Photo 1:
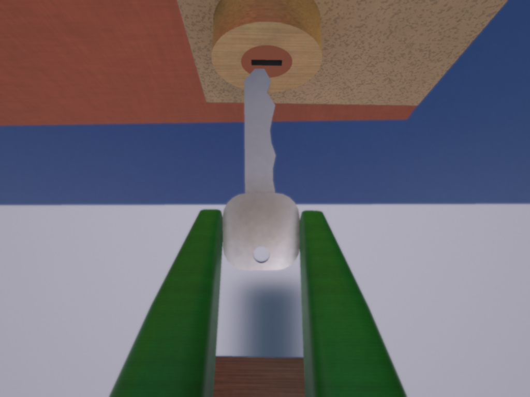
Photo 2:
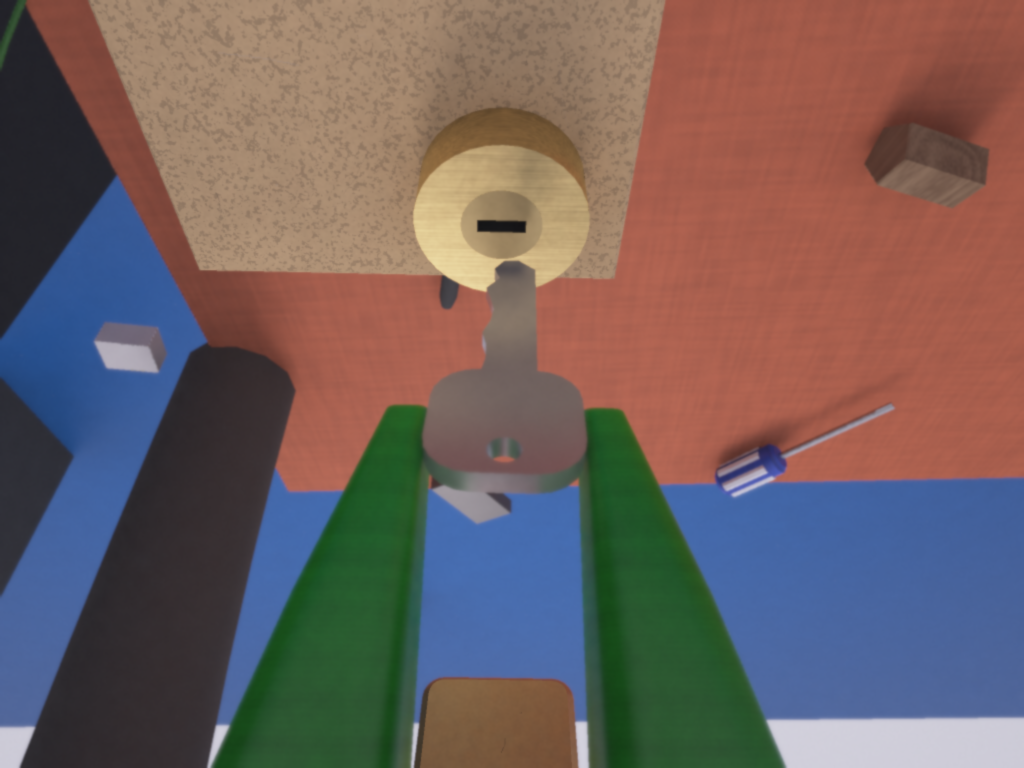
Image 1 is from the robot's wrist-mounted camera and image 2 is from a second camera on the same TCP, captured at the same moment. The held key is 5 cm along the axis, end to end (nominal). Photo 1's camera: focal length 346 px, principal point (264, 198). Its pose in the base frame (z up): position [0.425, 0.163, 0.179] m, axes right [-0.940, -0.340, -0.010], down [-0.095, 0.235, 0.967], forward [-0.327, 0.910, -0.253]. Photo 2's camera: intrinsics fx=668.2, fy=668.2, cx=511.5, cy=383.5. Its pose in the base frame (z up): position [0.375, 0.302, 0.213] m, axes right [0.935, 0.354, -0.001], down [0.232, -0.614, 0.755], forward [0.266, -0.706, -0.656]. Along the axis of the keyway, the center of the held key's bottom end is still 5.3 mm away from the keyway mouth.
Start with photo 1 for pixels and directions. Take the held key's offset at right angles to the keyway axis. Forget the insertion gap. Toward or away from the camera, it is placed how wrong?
Too much toward the camera

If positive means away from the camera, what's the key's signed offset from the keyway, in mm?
-4.1 mm

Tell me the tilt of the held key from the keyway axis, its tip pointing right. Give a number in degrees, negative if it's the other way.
-1

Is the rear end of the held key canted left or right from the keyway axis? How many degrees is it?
right, 1°

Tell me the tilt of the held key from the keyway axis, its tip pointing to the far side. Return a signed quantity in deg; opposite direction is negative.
-11

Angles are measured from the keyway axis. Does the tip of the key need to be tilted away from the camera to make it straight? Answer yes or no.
yes
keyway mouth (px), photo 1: (266, 62)
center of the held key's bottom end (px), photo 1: (259, 70)
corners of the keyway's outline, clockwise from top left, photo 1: (251, 59), (282, 59), (281, 65), (251, 65)
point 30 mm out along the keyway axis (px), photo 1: (265, 167)
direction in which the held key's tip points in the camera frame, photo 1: [-0.01, -1.00, 0.06]
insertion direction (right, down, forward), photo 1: [0.01, -0.97, 0.25]
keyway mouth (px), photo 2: (501, 226)
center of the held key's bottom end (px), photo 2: (511, 265)
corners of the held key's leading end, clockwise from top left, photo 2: (504, 260), (518, 260), (518, 271), (504, 270)
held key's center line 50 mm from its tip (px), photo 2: (503, 483)
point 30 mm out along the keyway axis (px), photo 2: (499, 356)
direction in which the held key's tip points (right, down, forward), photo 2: [0.02, -0.61, 0.79]
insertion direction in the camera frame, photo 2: [0.00, -0.75, 0.66]
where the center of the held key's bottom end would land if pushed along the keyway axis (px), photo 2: (511, 246)
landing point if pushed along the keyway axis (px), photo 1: (259, 52)

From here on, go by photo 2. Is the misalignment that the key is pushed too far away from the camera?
Yes

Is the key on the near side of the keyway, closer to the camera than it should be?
No
